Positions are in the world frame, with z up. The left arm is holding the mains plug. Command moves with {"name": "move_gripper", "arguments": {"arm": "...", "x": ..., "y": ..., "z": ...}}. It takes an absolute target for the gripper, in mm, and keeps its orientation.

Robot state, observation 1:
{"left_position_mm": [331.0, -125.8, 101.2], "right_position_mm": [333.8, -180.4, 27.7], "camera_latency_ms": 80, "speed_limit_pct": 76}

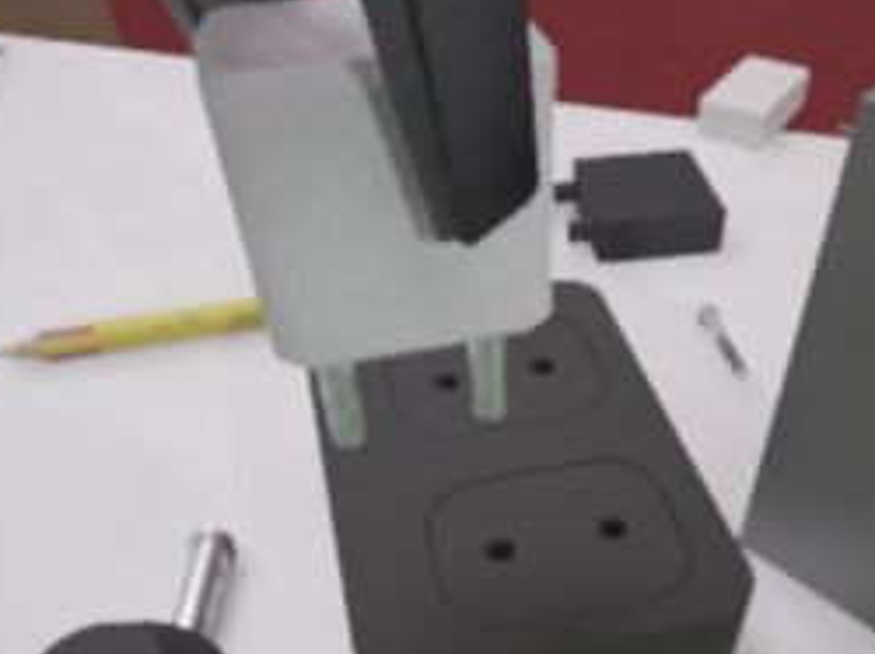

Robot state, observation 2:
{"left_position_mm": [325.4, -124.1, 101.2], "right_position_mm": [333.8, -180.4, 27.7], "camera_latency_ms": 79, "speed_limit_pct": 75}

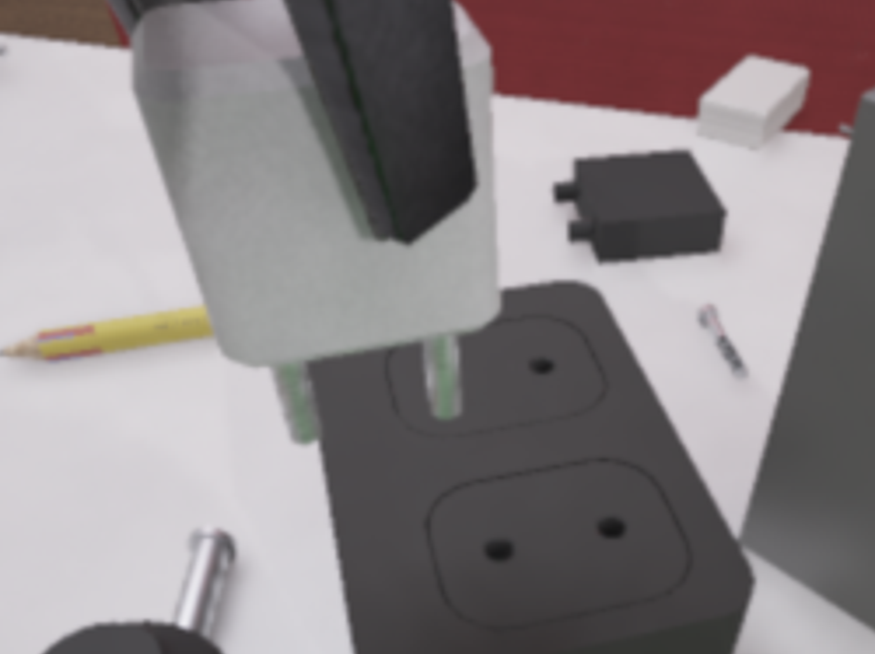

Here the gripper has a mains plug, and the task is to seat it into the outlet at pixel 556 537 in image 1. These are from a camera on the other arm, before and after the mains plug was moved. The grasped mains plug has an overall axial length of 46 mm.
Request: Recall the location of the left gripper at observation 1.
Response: [331.0, -125.8, 101.2]
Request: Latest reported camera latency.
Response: 79 ms
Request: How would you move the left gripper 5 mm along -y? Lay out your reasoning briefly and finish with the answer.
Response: Now at [325.4, -124.1, 101.2]
Move by [0.0, -5.0, 0.0]
x: 325.4 + 0.0 = 325.4
y: -124.1 - 5.0 = -129.1
z: 101.2 + 0.0 = 101.2
So: {"name": "move_gripper", "arguments": {"arm": "left", "x": 325.4, "y": -129.1, "z": 101.2}}
